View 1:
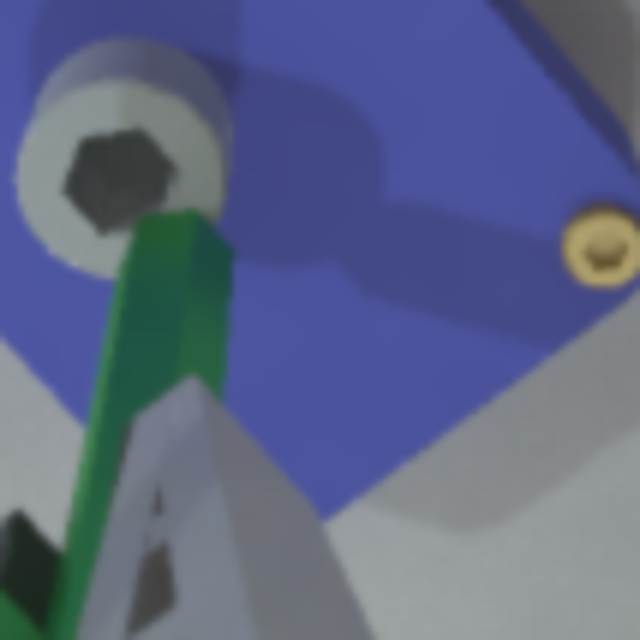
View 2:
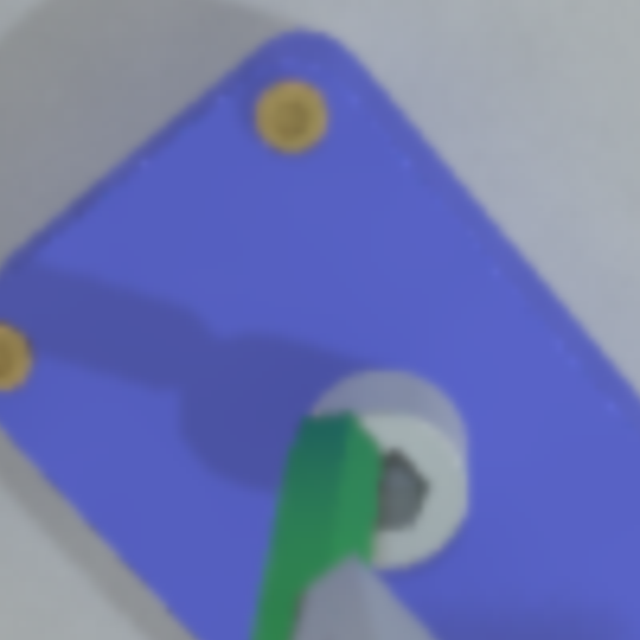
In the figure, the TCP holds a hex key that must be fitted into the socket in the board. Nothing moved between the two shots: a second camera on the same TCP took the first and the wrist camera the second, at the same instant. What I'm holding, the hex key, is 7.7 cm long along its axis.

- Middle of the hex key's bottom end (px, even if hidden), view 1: (177, 256)
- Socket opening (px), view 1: (121, 182)
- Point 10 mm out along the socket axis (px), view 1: (111, 229)
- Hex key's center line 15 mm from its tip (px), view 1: (165, 337)
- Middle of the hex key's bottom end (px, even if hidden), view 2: (334, 450)
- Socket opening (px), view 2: (381, 492)
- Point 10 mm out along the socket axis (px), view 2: (378, 535)
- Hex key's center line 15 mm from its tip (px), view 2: (324, 515)
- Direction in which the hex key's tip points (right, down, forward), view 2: [0.00, -0.24, 0.97]
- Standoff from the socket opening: 2 mm
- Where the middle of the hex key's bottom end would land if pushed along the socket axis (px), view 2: (335, 441)
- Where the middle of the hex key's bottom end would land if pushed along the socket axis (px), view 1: (178, 245)
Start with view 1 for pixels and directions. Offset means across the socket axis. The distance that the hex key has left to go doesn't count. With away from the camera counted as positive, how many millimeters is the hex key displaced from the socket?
4 mm
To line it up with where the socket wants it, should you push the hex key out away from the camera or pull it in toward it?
Pull in
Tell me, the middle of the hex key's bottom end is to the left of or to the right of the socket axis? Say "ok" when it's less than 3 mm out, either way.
Right
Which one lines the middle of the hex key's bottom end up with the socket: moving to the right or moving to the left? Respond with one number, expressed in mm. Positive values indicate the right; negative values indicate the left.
-5
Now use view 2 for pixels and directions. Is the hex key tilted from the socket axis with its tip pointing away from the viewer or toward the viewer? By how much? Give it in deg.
0°
